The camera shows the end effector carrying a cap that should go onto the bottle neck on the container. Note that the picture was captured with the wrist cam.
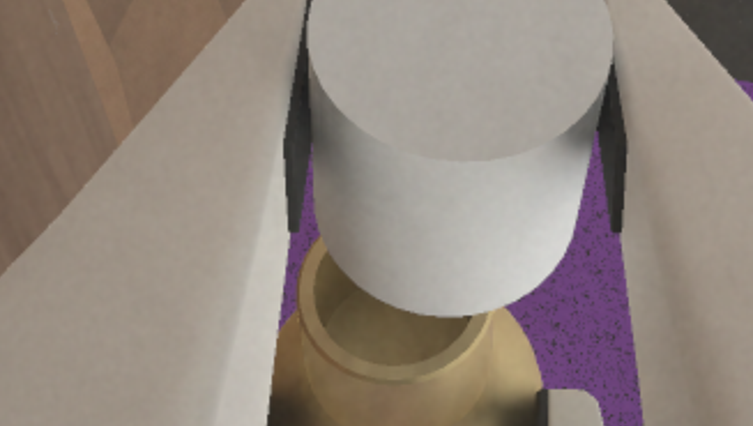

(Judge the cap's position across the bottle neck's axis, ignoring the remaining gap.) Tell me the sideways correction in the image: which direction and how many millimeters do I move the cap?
Left, 6 mm

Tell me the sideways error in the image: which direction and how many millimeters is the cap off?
Right, 6 mm

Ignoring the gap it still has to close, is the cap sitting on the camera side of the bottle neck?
No

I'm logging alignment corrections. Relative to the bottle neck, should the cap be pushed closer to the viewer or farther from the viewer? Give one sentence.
It should be pushed closer to the viewer.

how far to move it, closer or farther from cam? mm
closer, 1 mm

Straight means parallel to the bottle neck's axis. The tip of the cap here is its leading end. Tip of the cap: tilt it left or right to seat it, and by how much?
Right by 2.3°
